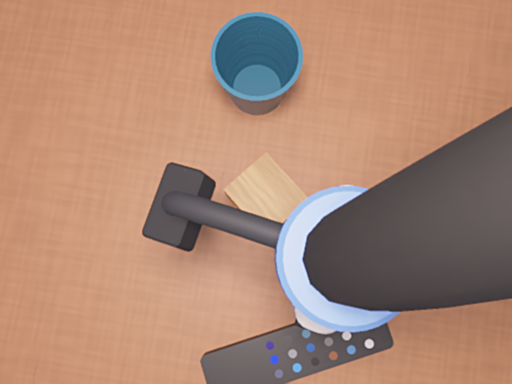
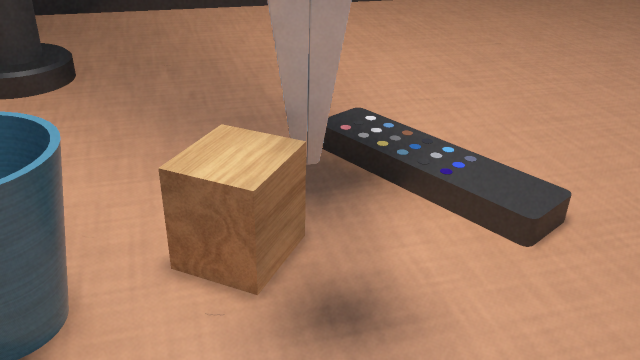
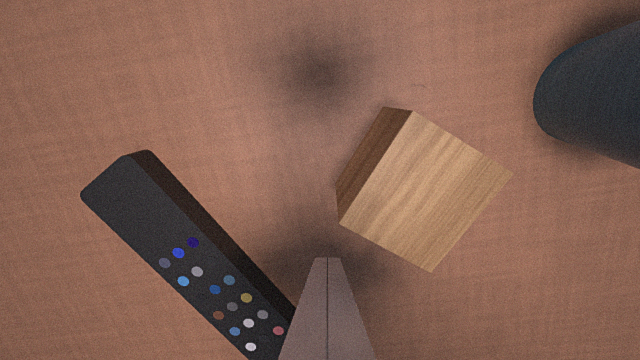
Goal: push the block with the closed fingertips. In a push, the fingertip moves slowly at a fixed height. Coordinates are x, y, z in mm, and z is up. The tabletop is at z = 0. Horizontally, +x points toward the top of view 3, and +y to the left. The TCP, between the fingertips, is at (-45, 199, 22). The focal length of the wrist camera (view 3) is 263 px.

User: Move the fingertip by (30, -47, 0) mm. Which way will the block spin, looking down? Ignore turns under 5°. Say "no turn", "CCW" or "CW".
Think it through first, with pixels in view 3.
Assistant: The push goes from (327, 261) to (416, 213).
In view 3, it goes mostly right.
The center of mass is at (403, 179).
The push's line passes below the center of mass.
Pushing right, below the center of mass, turns it counterclockwise.
Answer: CCW
